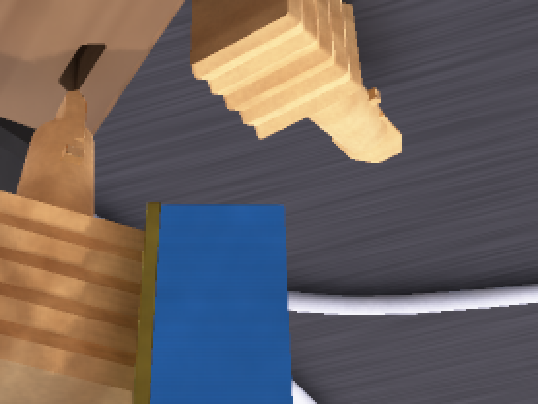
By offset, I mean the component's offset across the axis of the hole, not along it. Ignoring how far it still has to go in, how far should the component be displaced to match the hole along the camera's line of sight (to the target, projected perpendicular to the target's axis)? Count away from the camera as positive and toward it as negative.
-3.3 mm

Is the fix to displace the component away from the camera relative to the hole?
No

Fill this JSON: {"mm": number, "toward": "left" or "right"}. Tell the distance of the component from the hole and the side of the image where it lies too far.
{"mm": 0.9, "toward": "left"}

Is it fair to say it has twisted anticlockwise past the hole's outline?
Yes

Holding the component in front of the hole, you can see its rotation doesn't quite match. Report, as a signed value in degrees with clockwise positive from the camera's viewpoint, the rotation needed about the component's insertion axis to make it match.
+3.0 degrees
